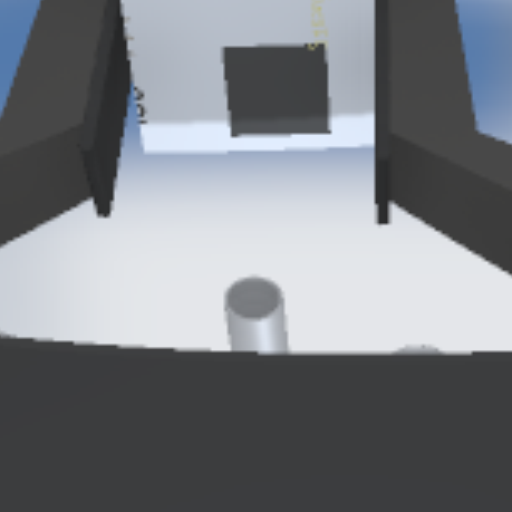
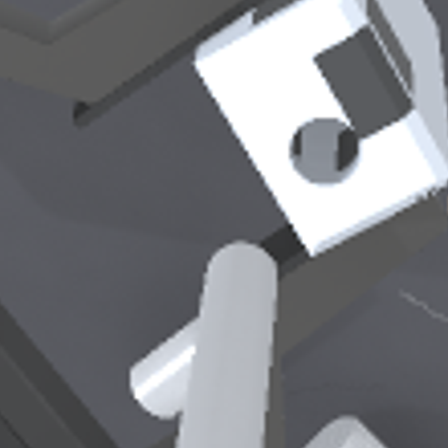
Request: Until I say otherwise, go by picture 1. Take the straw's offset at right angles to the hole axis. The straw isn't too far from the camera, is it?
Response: No, it isn't.

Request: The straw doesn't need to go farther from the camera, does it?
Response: Yes, it does.

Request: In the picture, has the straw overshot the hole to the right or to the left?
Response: It has overshot to the left.

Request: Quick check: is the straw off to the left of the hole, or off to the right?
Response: It's off to the left.
